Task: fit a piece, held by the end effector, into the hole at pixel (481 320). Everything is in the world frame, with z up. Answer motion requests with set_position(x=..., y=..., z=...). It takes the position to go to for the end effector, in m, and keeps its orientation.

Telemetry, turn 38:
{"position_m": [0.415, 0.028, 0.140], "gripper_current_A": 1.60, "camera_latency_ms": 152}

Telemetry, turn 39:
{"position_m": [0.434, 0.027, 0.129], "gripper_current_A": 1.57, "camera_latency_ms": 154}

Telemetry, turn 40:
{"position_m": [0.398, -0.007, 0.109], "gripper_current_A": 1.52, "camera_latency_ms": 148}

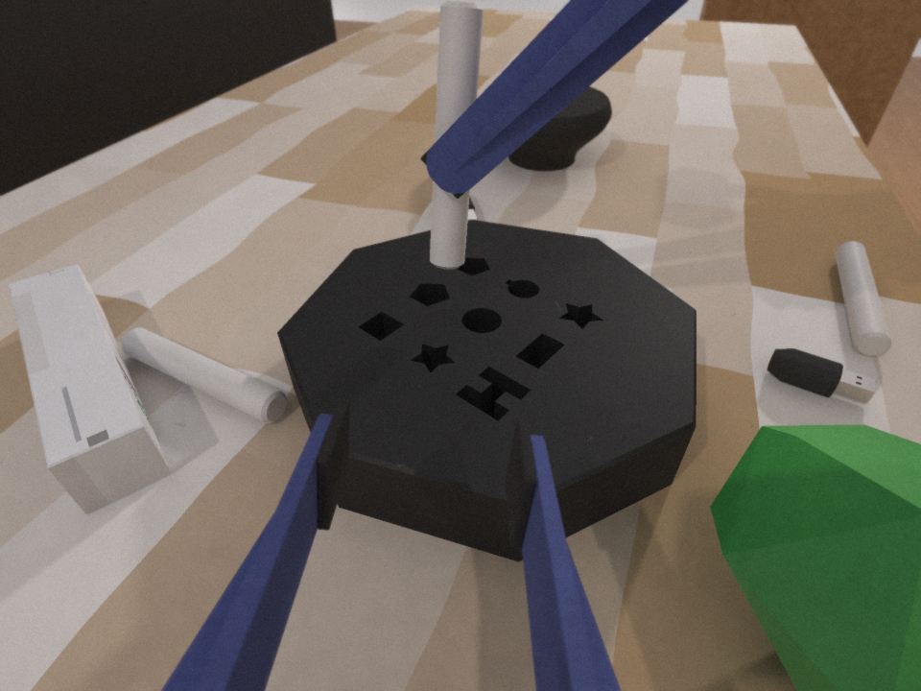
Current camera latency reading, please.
148 ms
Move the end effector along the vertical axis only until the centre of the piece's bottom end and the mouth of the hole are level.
set_position(x=0.398, y=-0.007, z=0.092)
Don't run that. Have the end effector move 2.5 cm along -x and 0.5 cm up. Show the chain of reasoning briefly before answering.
Now at [0.398, -0.007, 0.109]
Move by [-0.025, 0.000, 0.005]
x: 0.398 - 0.025 = 0.373
y: -0.007 + 0.000 = -0.007
z: 0.109 + 0.005 = 0.114
So: set_position(x=0.373, y=-0.007, z=0.114)
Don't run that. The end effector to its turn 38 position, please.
set_position(x=0.415, y=0.028, z=0.140)
